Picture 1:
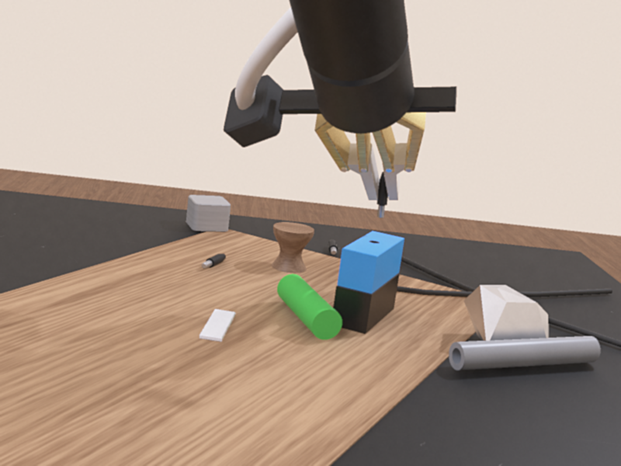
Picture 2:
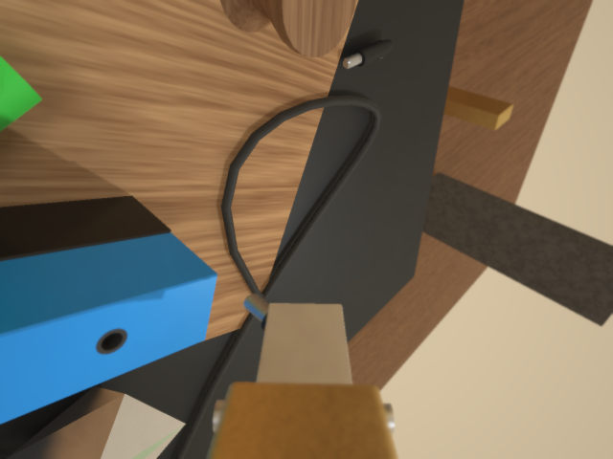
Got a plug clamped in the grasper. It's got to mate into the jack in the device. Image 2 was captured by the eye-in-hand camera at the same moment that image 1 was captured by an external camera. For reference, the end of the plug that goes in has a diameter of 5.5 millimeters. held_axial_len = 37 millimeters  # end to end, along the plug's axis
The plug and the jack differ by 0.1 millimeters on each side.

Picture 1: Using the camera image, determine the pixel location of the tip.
(380, 217)

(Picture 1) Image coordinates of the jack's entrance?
(374, 242)

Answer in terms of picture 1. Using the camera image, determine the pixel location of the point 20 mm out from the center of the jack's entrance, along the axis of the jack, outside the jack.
(378, 217)

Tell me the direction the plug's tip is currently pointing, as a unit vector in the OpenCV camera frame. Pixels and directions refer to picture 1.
[-0.09, 0.96, 0.25]

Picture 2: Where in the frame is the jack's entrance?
(112, 341)

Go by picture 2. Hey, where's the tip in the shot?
(249, 299)

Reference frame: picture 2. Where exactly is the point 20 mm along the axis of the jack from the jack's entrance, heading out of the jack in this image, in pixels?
(148, 391)

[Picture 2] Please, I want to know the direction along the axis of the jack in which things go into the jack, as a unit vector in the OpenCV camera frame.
[-0.70, -0.46, 0.55]

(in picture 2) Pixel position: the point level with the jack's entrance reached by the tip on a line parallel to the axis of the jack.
(228, 281)

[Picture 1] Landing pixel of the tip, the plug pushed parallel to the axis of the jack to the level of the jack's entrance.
(378, 230)

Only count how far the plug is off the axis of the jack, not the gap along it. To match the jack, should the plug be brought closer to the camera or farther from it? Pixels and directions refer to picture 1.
Closer

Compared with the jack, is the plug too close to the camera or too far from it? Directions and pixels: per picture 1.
Too far
